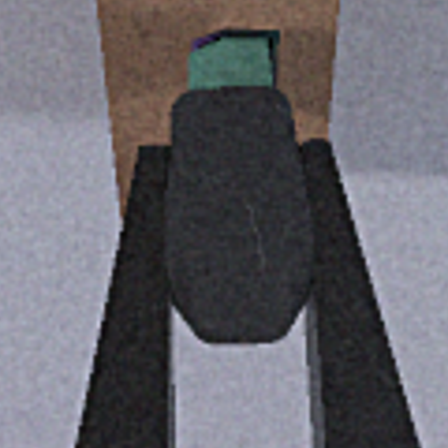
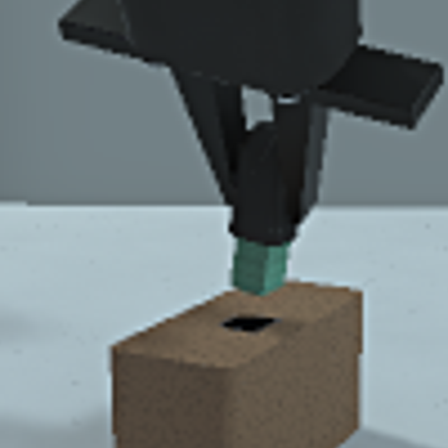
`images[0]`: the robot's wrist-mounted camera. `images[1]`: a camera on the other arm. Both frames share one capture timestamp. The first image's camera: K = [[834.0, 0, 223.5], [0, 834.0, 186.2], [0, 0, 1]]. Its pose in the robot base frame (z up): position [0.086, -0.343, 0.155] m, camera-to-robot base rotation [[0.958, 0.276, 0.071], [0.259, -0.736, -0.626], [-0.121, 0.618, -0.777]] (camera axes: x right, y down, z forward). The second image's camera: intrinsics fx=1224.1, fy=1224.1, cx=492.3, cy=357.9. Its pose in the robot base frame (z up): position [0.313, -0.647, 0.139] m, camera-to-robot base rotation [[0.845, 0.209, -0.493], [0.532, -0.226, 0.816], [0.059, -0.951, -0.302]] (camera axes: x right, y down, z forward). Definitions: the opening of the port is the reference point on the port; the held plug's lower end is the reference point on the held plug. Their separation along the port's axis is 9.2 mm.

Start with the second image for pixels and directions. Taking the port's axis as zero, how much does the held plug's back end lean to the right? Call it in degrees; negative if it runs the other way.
8

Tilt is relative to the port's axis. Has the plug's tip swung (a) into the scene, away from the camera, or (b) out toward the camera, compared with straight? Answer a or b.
a

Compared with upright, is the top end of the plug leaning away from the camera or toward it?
toward

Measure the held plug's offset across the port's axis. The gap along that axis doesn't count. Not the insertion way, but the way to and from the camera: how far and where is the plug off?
3.9 mm too far from the camera

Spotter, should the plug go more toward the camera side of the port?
Yes

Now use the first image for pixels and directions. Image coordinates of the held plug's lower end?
(228, 80)

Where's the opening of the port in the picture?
(235, 74)

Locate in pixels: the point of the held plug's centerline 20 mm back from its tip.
(233, 164)

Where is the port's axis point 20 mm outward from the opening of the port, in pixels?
(218, 150)

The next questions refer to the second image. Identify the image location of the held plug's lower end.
(255, 286)

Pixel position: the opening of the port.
(247, 323)

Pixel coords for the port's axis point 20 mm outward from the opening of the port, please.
(247, 251)

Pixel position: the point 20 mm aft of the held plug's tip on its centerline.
(265, 216)

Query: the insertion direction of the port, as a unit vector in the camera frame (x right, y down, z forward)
[-0.06, 0.95, 0.30]

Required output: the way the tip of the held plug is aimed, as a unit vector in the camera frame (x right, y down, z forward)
[-0.20, 0.92, 0.33]

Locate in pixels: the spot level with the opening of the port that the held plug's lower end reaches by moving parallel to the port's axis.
(255, 319)

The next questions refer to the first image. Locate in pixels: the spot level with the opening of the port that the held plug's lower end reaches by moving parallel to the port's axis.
(235, 49)

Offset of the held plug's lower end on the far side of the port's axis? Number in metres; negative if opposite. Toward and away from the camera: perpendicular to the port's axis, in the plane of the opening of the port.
-0.0043
